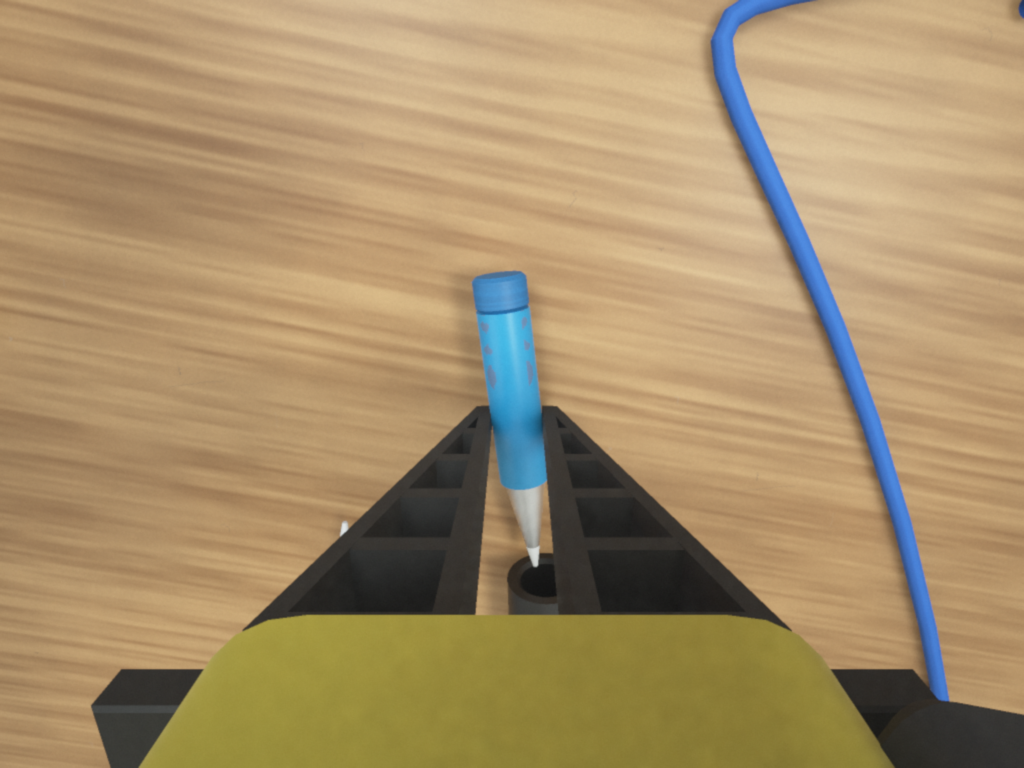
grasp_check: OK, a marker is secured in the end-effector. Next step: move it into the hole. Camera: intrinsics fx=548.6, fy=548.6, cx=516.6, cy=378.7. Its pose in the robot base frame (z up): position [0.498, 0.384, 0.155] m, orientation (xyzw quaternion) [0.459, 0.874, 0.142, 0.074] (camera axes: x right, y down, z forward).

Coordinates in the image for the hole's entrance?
(545, 576)

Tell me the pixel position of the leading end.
(535, 565)

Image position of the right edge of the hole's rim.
(571, 576)

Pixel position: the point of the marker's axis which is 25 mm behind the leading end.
(526, 494)

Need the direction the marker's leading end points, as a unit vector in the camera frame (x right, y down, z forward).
[0.12, 0.94, 0.31]

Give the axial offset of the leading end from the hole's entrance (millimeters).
4

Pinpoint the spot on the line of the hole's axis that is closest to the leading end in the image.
(545, 565)

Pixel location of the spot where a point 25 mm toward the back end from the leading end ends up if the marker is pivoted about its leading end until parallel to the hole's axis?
(533, 493)

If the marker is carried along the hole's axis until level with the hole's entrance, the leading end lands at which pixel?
(535, 576)

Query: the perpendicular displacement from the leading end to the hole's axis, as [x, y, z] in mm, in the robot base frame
[-1.9, 2.6, 0.4]

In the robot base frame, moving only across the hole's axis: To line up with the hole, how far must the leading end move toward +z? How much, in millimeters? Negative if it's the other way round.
0

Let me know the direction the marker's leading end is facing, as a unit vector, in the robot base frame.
[0.75, 0.66, 0.00]

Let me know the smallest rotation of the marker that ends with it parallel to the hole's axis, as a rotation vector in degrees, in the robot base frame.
[0, 0, -5]

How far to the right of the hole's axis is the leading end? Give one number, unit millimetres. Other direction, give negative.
-3

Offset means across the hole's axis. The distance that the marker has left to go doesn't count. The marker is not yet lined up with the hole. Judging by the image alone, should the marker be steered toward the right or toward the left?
Toward the right
